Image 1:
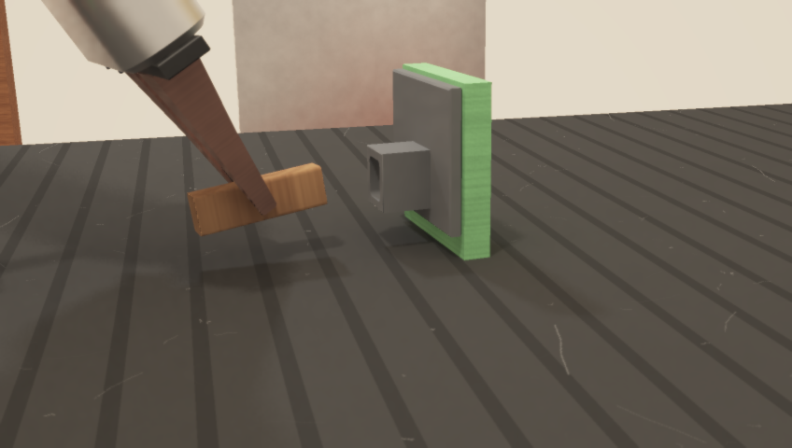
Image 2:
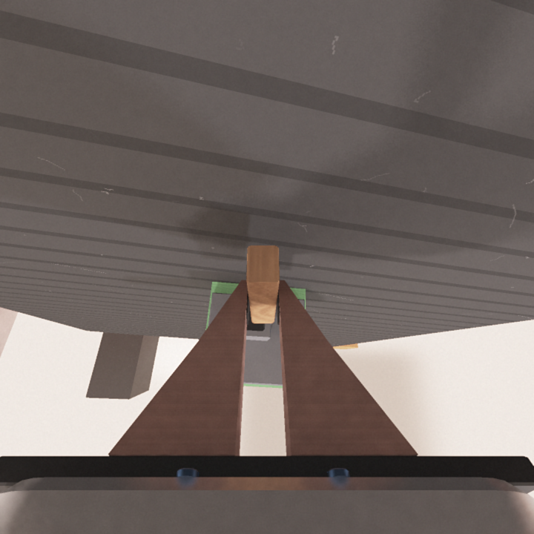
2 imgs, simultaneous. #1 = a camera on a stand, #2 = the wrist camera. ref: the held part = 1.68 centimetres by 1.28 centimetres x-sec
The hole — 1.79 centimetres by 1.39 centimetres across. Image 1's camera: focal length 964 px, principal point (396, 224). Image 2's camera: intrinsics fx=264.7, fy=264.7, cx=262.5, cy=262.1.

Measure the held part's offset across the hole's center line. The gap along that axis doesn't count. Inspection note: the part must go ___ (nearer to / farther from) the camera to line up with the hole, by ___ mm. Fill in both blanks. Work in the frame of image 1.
Nearer to, 3.3 mm

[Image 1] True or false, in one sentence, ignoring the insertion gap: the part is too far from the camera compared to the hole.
True, it is too far from the camera.

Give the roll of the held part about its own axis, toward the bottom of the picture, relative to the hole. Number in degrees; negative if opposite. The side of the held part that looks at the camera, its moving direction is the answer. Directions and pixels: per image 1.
-2.9

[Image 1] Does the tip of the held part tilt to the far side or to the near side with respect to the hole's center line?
far side

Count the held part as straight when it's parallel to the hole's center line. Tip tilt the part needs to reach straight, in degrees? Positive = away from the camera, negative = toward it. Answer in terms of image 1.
-3.5°

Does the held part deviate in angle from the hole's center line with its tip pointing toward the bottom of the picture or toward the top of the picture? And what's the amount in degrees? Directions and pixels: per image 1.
up, 8.4 degrees

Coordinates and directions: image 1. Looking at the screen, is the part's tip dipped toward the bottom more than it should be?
No
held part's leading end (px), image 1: (319, 183)
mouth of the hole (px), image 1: (374, 178)
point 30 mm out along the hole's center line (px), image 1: (306, 184)
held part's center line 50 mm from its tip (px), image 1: (205, 211)
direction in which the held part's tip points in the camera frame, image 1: [0.90, -0.25, 0.35]
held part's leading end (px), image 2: (263, 308)
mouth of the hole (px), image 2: (254, 316)
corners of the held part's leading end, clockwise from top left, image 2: (252, 295), (273, 295), (274, 323), (251, 323)
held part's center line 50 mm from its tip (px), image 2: (263, 268)
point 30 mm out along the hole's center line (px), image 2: (258, 307)
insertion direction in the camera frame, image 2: [-0.09, 0.36, 0.93]
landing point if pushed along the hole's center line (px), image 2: (259, 316)
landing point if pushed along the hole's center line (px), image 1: (372, 178)

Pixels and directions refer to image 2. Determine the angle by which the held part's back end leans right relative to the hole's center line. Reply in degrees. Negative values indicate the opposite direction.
-4.9

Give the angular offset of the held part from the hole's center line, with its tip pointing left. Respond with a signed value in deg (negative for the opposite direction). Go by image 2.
-4.9
